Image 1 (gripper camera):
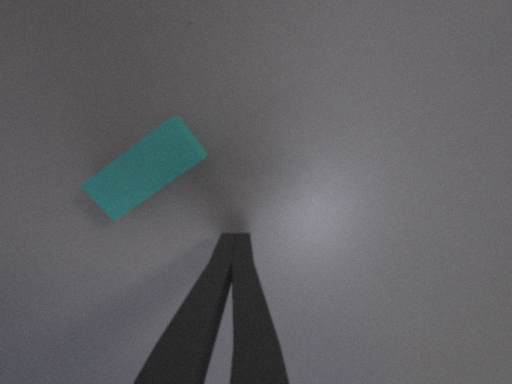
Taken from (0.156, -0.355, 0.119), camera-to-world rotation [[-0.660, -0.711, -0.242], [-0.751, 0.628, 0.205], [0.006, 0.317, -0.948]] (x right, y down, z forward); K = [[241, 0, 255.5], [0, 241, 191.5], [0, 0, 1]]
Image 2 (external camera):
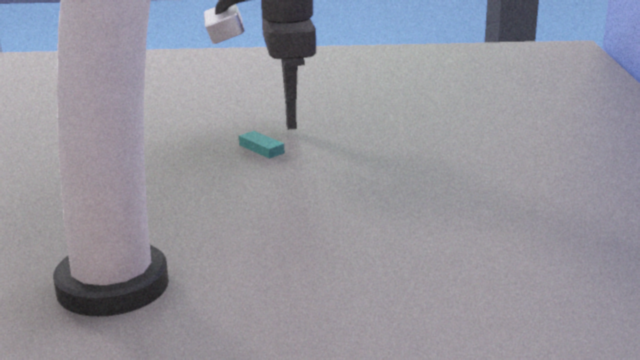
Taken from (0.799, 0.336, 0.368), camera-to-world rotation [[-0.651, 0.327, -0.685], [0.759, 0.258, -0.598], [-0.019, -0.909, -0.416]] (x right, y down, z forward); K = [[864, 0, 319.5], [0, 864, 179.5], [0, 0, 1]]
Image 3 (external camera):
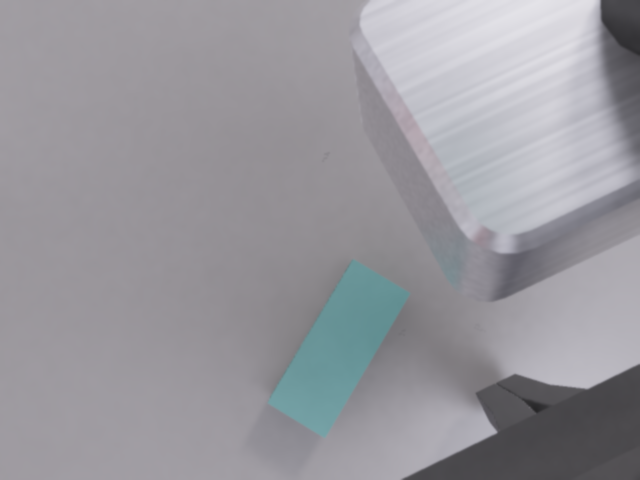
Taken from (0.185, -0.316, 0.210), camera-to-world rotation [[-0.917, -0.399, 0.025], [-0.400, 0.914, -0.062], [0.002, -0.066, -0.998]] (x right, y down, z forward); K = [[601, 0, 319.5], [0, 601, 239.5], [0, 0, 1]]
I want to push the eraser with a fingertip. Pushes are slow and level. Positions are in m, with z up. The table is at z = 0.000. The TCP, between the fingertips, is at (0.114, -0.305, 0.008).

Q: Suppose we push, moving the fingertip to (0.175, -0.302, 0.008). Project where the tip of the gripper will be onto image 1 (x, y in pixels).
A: (141, 157)

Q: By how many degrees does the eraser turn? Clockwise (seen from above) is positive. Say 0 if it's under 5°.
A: -29
